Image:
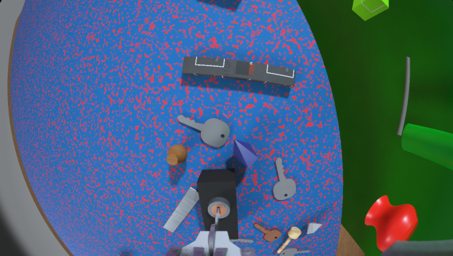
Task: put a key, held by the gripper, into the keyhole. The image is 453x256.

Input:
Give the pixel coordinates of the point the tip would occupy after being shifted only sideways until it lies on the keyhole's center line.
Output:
[218, 211]
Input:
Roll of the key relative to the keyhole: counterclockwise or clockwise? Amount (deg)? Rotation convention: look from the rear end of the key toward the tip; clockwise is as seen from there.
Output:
Hard to tell from this view: somewhere between 31° clockwise and 6° counterclockwise. I'd look again from closer, or from another side.
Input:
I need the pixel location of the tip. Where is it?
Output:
[218, 208]
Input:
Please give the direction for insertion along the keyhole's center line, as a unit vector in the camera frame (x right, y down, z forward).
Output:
[0.03, -0.17, 0.99]
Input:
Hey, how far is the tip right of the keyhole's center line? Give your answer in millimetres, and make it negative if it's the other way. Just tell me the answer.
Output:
-0.6
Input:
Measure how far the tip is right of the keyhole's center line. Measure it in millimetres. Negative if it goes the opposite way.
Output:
-0.6
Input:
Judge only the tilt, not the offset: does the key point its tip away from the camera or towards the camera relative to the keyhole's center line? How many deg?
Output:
3° towards
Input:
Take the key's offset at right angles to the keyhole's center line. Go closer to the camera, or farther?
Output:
Farther.
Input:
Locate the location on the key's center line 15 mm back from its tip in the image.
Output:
[217, 219]
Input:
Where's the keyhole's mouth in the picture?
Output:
[218, 210]
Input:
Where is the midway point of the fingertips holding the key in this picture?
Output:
[214, 239]
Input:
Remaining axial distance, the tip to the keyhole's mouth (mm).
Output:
1.2 mm
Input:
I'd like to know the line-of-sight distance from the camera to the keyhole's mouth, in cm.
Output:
15.4 cm
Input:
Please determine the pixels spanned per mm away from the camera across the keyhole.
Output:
0.8
